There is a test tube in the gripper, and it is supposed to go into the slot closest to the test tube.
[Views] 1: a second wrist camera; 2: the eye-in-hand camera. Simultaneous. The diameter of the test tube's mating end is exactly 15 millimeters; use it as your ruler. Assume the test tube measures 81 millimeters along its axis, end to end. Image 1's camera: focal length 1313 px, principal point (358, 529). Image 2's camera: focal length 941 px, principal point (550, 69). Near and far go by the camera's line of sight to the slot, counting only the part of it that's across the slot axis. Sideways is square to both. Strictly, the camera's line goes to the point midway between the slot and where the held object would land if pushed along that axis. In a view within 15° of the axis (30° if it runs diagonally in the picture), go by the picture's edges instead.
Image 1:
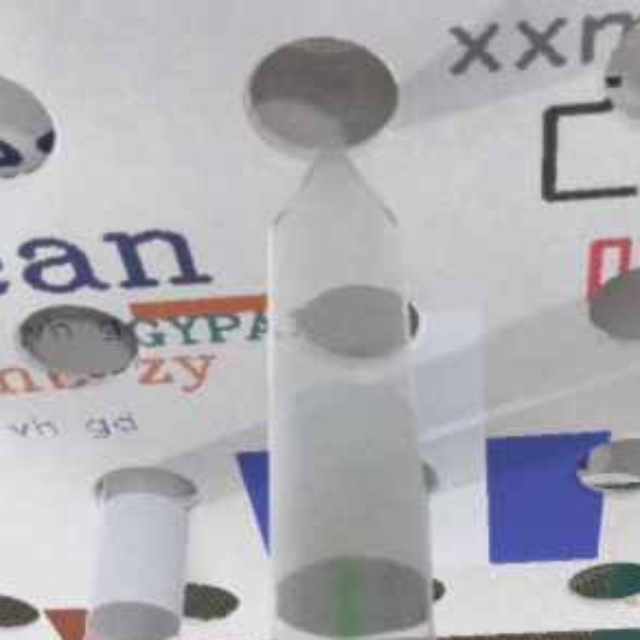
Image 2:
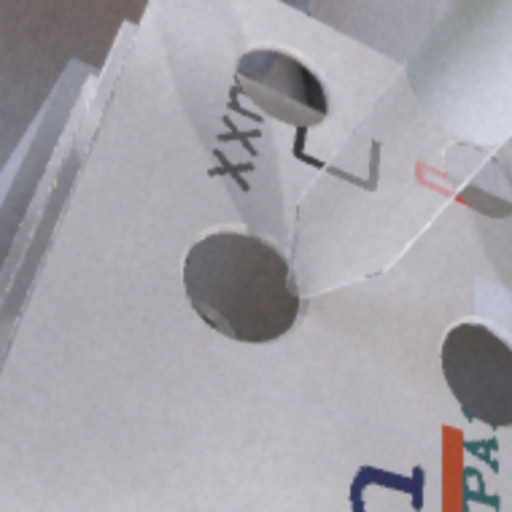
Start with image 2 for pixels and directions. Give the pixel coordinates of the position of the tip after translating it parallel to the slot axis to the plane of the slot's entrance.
(290, 296)

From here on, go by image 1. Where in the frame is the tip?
(331, 159)

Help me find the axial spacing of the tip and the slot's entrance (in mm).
2.4

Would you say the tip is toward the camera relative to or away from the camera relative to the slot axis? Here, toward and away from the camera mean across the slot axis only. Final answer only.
away

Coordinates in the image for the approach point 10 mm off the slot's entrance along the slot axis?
(322, 165)

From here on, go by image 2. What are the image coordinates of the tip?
(299, 287)

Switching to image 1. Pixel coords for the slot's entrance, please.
(323, 103)

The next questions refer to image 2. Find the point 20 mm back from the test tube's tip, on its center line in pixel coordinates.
(374, 197)

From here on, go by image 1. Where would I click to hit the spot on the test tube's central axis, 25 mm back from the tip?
(338, 319)

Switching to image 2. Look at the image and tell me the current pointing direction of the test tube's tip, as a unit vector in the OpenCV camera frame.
[-0.60, 0.67, 0.44]

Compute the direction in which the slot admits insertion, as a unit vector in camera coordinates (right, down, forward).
[-0.63, 0.62, 0.46]

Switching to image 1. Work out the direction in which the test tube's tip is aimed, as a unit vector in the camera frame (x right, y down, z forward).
[-0.04, -0.84, 0.54]

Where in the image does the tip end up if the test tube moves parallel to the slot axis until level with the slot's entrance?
(331, 145)

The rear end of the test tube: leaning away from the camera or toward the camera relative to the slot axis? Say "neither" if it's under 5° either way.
neither

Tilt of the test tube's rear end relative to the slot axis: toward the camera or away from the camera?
toward

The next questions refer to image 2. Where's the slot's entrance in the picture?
(247, 281)

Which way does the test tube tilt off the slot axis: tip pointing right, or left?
right

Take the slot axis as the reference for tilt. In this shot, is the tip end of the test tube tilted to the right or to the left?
It's tilted to the right.
